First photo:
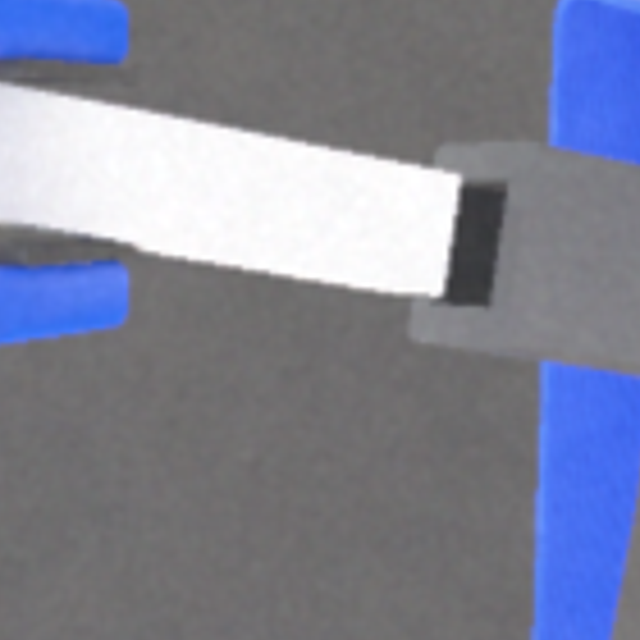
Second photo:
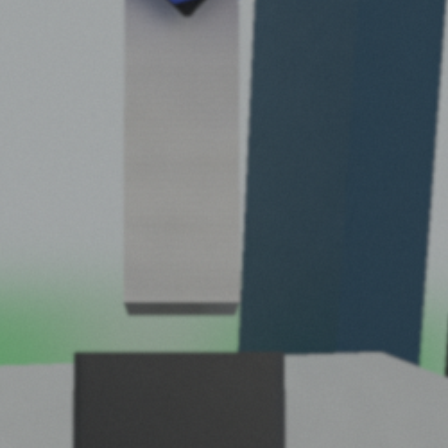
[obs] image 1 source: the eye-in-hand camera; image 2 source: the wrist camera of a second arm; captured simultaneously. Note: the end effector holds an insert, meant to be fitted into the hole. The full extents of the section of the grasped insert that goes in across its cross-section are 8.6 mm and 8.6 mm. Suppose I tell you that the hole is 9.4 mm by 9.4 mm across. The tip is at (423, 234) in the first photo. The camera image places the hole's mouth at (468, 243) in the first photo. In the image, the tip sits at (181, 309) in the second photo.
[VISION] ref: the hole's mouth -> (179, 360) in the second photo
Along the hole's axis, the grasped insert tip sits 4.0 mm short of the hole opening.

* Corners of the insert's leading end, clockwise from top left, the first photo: (405, 177), (459, 175), (441, 294), (387, 291)
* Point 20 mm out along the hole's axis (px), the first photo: (219, 196)
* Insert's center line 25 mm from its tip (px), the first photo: (99, 174)
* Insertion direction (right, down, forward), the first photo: [0.84, 0.18, 0.52]
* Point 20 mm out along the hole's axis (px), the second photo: (179, 105)
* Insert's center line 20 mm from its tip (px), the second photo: (181, 55)
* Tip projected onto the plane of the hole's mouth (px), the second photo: (181, 360)
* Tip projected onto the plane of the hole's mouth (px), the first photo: (470, 243)
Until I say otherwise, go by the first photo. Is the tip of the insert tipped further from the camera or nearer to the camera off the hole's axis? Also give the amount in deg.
0.0°
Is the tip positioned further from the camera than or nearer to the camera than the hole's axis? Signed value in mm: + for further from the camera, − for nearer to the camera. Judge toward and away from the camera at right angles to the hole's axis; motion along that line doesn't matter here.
-0.2
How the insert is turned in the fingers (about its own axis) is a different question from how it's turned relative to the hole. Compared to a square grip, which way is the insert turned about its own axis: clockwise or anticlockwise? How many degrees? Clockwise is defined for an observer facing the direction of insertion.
Anticlockwise, 1.0°
